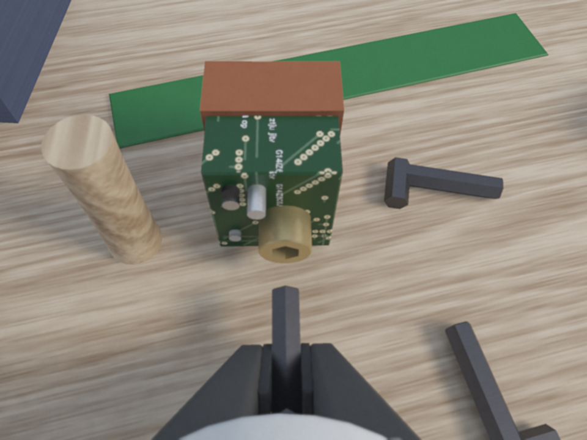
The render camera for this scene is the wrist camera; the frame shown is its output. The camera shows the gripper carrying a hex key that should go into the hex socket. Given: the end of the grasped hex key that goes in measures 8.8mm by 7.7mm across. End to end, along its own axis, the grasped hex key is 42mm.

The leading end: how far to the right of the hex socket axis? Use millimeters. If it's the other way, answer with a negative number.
0.0

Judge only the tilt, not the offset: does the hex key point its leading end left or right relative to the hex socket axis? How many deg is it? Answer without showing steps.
0°

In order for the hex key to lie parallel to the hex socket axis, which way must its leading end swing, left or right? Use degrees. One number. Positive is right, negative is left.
0

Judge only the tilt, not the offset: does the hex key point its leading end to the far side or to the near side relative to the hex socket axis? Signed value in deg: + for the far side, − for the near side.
+3

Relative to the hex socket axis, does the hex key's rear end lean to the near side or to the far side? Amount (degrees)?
near side, 3°

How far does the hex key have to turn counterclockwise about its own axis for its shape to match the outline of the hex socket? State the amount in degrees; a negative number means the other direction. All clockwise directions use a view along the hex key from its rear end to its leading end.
-2

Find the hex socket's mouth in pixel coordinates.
[285, 252]

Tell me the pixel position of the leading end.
[285, 290]

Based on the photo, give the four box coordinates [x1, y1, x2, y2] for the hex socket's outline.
[271, 246, 299, 259]

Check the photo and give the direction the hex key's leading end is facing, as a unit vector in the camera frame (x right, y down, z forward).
[-0.02, -0.85, 0.53]

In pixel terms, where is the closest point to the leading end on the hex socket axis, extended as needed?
[285, 290]

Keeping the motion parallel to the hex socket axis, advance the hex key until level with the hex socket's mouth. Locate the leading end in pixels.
[285, 252]
